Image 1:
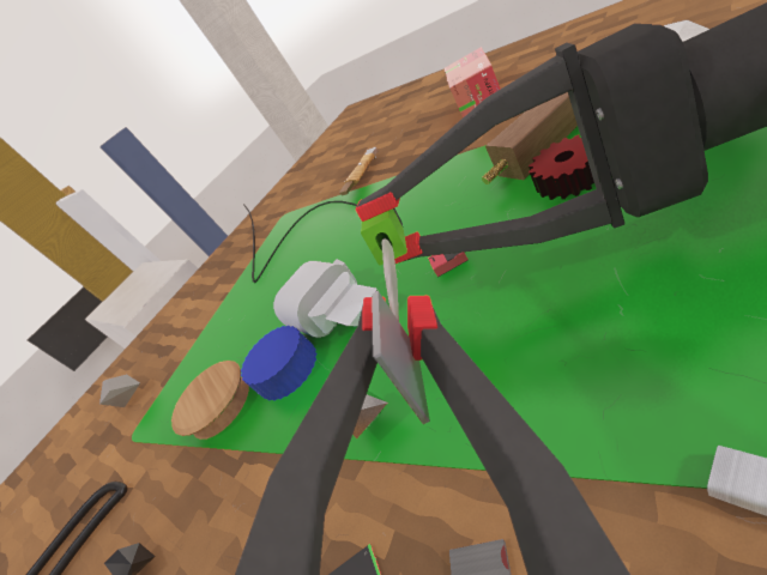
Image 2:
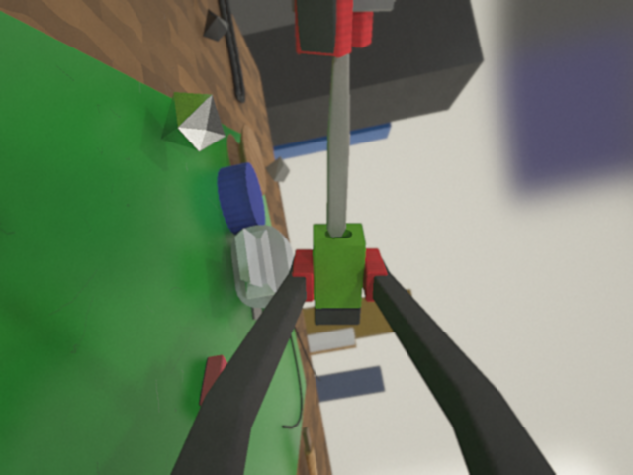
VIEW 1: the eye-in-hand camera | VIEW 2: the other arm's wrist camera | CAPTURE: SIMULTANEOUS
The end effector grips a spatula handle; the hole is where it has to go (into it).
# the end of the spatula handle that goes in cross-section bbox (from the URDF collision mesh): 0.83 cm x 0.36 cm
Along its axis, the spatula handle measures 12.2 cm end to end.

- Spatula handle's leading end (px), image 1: (387, 243)
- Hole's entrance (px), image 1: (384, 242)
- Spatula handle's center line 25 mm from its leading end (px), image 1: (389, 261)
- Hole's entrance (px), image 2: (338, 233)
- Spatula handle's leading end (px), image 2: (336, 235)
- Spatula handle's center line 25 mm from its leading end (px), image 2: (337, 183)
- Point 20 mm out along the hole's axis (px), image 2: (339, 192)
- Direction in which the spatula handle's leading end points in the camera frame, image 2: [0.01, 0.81, 0.59]
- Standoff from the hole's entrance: 0.2 mm
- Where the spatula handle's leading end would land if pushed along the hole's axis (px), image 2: (336, 235)
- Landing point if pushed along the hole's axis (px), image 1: (387, 243)
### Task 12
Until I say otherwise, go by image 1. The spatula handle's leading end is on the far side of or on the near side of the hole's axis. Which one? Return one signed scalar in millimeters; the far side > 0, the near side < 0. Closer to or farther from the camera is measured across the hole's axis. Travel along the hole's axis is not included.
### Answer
0.5
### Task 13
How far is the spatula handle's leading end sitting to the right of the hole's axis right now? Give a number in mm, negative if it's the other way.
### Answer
1.6
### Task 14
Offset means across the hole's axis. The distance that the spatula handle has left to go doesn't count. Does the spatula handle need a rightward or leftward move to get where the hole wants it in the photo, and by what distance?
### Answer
Leftward, 1.6 mm
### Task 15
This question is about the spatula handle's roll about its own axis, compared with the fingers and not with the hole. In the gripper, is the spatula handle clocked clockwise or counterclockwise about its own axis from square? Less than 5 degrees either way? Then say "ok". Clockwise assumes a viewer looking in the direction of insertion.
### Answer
Counterclockwise
